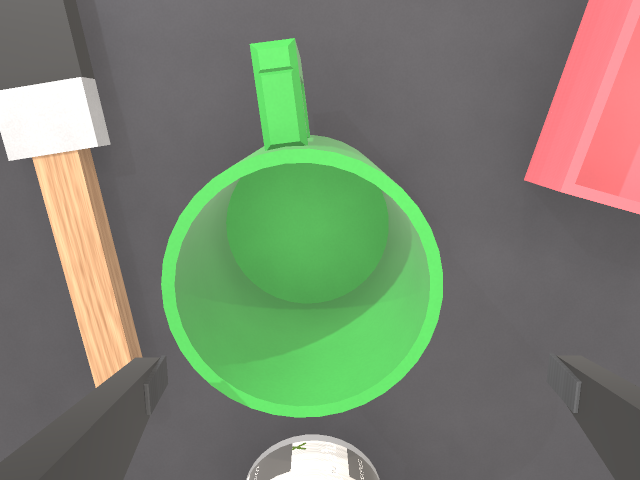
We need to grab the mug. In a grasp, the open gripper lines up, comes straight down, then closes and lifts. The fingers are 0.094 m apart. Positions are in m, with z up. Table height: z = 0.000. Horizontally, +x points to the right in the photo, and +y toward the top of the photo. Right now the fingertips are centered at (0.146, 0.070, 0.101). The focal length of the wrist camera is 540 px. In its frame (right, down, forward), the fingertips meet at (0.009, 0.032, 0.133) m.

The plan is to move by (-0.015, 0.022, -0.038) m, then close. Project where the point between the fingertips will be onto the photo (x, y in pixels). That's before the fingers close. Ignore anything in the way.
(300, 246)

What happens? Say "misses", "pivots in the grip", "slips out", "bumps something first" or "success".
success

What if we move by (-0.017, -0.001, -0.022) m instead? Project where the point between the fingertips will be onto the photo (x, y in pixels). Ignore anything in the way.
(291, 335)

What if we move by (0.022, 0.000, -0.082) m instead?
(398, 273)

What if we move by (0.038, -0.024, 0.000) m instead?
(505, 453)

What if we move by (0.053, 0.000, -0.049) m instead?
(505, 301)
